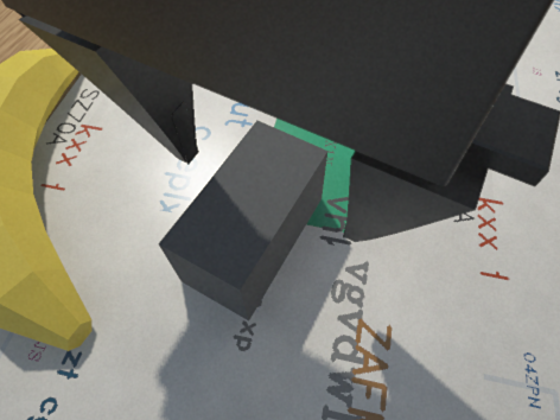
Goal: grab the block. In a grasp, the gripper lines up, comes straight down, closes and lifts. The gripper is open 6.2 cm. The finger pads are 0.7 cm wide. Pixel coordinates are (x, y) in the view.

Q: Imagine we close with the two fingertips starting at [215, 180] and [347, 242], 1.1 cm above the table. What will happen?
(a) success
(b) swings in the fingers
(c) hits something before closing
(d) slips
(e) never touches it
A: a
